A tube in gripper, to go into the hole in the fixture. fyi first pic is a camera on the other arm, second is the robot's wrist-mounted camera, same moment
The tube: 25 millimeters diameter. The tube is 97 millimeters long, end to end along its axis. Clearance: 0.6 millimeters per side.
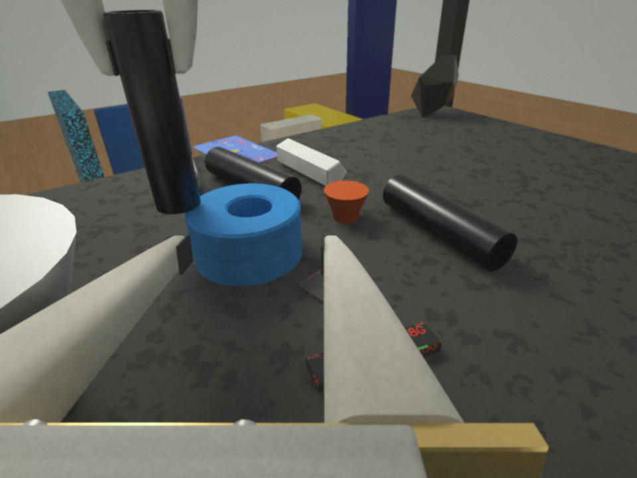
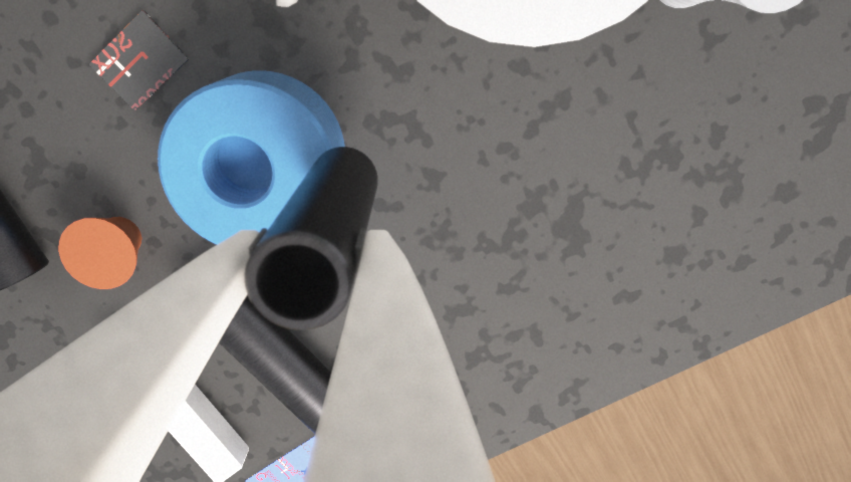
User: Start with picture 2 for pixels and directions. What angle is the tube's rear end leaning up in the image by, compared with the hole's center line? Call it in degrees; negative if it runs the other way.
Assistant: 1

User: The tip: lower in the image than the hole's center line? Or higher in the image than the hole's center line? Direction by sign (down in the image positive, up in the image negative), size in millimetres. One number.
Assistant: 2
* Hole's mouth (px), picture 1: (249, 205)
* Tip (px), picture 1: (178, 203)
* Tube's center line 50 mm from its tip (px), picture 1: (158, 116)
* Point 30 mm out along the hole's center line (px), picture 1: (243, 156)
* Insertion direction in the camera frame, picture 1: [0.01, 0.84, 0.54]
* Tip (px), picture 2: (344, 179)
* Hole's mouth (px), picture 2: (236, 171)
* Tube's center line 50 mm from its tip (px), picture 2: (325, 221)
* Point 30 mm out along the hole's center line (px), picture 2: (211, 194)
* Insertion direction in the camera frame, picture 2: [0.00, -0.35, 0.94]
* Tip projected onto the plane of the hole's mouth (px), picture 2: (345, 178)
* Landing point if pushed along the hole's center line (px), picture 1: (179, 207)

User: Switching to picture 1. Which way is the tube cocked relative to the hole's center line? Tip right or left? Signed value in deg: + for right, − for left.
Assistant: 0

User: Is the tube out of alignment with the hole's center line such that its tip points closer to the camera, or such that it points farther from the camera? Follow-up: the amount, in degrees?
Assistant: Farther, 1°

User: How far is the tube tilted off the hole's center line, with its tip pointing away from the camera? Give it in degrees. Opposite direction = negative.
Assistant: 1
